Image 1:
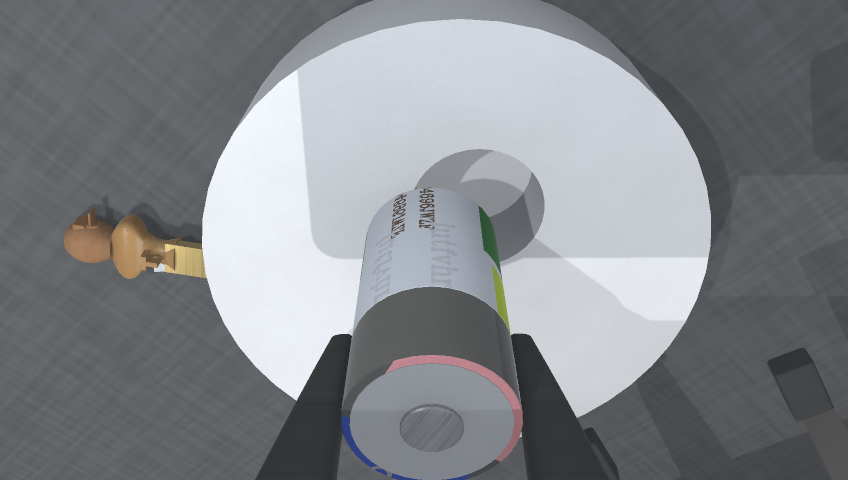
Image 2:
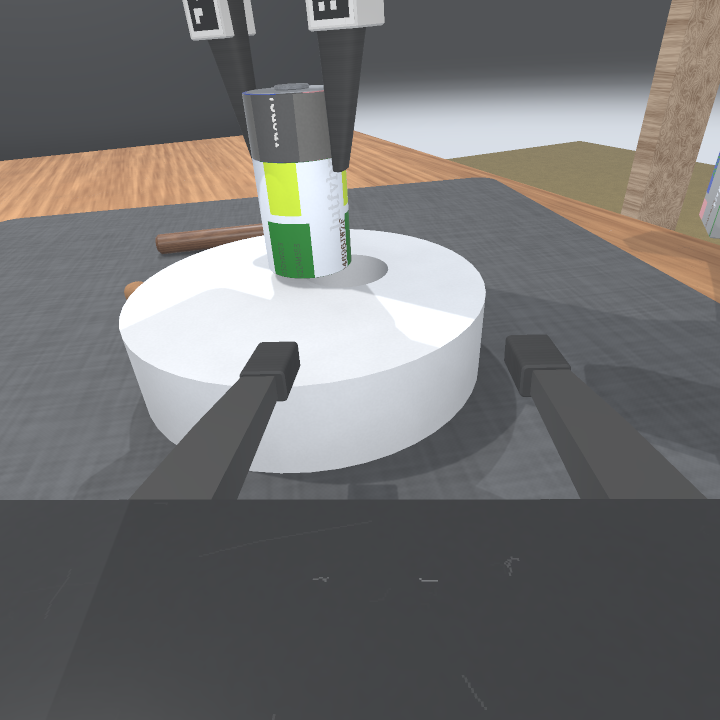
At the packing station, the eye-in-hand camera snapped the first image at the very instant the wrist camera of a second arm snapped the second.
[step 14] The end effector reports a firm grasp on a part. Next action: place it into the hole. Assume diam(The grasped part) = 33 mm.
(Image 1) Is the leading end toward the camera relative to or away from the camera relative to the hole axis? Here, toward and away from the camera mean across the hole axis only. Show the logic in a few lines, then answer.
Image 1: leading end at [430, 244], hole at [477, 210]
Image 2: leading end at [310, 262], hole at [346, 269]
Let g be the gap along the axis, d the offset away from image 1's camera, and s the offset to the right in image 1
s ≈ -12.2 mm
In image 1 it looks 7.1 mm out along the axis: 0.5 g + 0.86 d + 0.06 s = 7.1
In image 2 it looks 3.7 mm out along the axis: 0.93 g - 0.32 d - 0.21 s = 3.7
Solving: g = 3.6 mm, d = 7.0 mm
=> Away

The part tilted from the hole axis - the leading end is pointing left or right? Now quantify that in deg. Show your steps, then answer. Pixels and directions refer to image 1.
Leading end at [430, 244]
50 mm back along its center line: [431, 382]
If it were straight, that would be at [431, 382]
The difference has a component of 0.0 px right
At about 5.15 px/mm, that's 0.0 / 5.15 = 0.0 mm
Its tail end leans asin(0.0 / 50) = 0° that way
=> 0°

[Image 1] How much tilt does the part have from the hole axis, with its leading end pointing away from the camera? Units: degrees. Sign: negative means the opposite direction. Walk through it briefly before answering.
If it were straight, the part would be seen about 33° from end-on
It's seen about 33° from end-on
Its tail end leans 33 - 33 = 0°
=> 0
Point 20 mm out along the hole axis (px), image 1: [482, 254]
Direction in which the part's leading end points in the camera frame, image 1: [0.01, -0.53, 0.85]
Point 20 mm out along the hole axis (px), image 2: [342, 220]
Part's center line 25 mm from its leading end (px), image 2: [303, 199]
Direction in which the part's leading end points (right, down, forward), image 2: [0.05, 0.84, 0.54]
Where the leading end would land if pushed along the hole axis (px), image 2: [311, 271]
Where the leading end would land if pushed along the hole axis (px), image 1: [430, 236]
